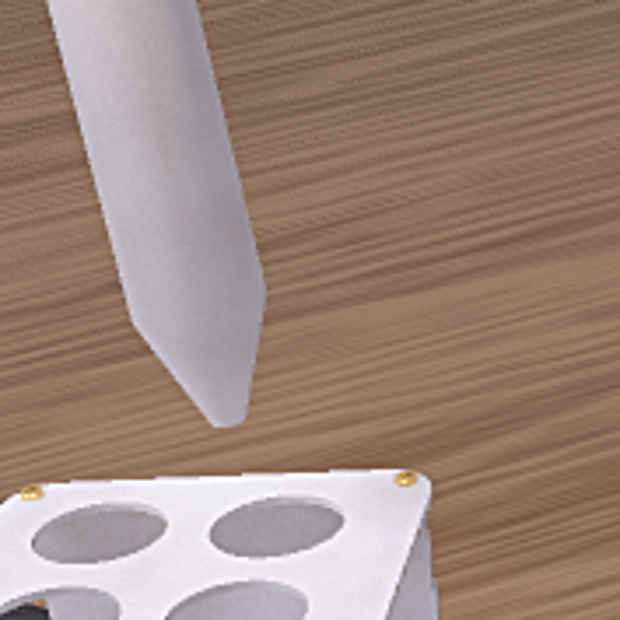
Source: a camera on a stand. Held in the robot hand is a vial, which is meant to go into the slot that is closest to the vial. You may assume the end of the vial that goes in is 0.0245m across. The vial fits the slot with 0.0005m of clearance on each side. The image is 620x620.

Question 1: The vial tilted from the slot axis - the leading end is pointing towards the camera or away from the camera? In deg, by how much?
towards, 5.9 degrees
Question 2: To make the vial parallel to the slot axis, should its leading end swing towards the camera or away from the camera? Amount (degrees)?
away, 5.9 degrees
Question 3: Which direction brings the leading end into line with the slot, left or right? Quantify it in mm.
right, 5 mm
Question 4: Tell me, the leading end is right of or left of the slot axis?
left
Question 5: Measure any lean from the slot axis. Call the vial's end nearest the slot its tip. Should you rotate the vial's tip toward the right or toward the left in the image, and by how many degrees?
Toward the left, 4.1°
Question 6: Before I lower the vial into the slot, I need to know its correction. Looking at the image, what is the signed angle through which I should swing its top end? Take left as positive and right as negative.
-4.1°
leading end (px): [228, 421]
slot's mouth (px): [277, 525]
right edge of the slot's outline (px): [345, 514]
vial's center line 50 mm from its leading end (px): [161, 154]
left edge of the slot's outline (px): [208, 537]
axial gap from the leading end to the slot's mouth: 23 mm
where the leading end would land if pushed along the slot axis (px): [248, 532]
